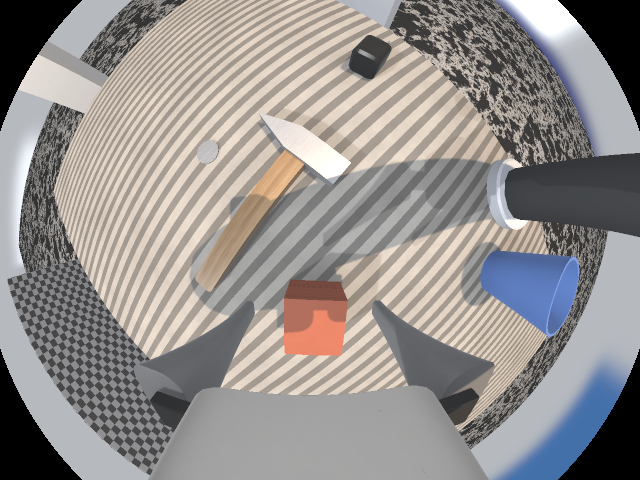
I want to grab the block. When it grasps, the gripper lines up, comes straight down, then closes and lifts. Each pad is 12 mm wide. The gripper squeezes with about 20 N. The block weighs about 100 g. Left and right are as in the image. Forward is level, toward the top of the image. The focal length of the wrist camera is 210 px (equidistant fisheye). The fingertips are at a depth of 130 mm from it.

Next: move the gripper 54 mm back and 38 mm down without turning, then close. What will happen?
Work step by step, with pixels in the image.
Open fingertips: (271, 343) and (356, 342)
Their height above the table: 28 mm
Way in: clear.
The fingers overlap it by 19 mm from their tips.
Width at the pads: 46 mm
Once gripped, the pads press on it head-on.
Weight: about 100 g
Center of mass: (314, 316), 25 mm horizontally from the middle of where it's gripped
The pads can hold that.
Answer: It's held firmly, and lifts cleanly.

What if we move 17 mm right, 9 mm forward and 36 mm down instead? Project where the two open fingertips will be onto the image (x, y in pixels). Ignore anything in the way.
(286, 280) and (381, 278)

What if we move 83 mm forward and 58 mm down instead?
(268, 189) and (357, 189)

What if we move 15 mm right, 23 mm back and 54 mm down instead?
(287, 306) and (370, 304)

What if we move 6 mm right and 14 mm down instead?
(266, 300) and (374, 299)
